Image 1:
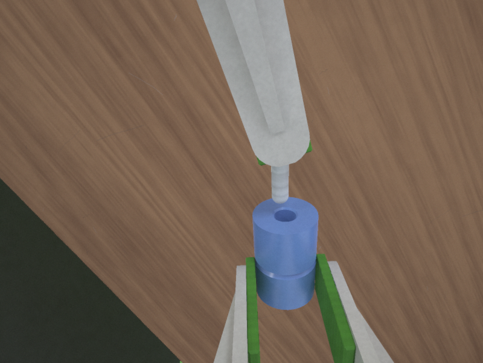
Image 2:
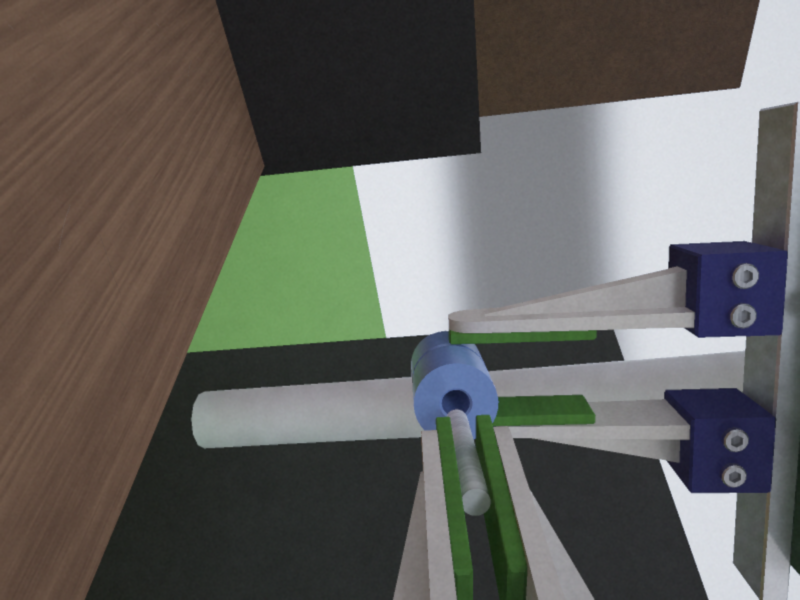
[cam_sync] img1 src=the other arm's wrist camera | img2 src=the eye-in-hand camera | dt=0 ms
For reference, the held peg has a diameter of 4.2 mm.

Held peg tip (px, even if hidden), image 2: (455, 416)

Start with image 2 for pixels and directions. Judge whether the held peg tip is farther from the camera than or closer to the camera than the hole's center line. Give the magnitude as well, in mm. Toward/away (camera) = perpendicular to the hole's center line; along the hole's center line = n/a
Farther, 1 mm

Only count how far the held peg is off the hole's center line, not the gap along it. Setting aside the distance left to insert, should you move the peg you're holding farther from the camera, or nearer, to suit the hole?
Nearer

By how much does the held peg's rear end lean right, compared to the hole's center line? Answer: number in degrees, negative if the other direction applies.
0
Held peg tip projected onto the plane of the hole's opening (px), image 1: (280, 213)
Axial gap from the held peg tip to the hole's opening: 3 mm
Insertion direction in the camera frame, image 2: [0.00, -0.20, 0.98]
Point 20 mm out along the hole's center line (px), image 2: (467, 448)

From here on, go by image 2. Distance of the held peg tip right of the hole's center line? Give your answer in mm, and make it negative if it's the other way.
-1

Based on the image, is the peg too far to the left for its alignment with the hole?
Yes
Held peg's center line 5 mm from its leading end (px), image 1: (280, 184)
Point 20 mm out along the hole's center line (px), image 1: (285, 141)
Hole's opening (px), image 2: (456, 404)
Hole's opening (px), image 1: (285, 214)
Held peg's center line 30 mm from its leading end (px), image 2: (474, 497)
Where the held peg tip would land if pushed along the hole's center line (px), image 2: (454, 409)
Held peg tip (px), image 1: (280, 202)
